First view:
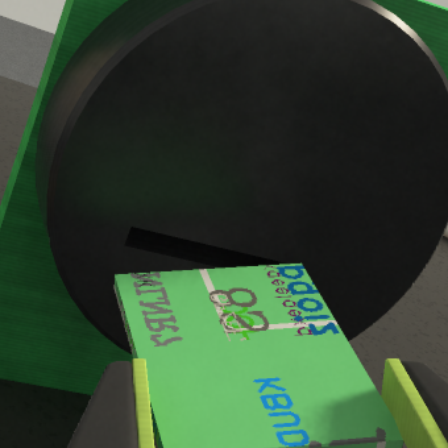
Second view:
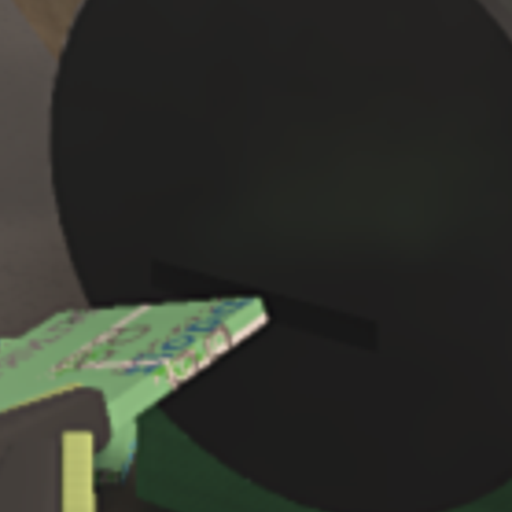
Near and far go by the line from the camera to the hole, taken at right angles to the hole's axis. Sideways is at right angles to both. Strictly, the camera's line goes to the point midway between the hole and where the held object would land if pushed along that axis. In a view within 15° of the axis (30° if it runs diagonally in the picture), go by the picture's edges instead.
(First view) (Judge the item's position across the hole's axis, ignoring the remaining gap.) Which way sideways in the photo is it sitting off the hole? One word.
left

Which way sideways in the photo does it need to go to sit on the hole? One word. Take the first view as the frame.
right

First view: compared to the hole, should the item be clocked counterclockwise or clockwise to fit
clockwise

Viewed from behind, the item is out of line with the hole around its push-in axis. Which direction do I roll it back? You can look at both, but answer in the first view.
Clockwise

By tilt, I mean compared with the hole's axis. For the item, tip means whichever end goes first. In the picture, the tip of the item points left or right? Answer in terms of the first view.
right

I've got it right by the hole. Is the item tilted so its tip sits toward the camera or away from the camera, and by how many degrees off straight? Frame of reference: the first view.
Tip toward the camera, 3°

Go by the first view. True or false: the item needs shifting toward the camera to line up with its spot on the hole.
False
